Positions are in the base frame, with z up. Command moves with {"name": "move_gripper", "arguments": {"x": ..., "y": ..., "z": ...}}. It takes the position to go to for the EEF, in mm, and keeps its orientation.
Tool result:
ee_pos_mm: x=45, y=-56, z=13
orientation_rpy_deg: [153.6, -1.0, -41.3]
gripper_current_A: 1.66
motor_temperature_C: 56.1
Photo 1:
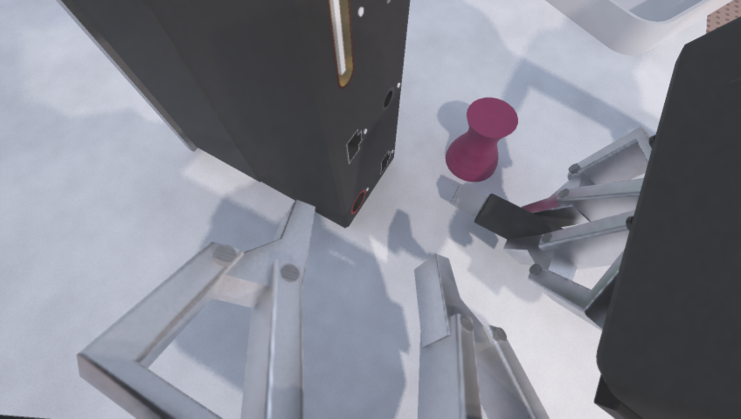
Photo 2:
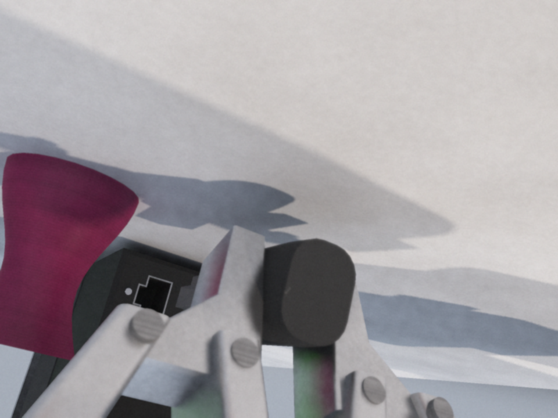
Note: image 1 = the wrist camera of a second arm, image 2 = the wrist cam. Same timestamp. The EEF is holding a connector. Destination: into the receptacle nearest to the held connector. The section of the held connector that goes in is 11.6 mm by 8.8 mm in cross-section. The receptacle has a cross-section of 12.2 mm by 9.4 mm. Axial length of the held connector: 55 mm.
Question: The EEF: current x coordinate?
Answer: 45 mm
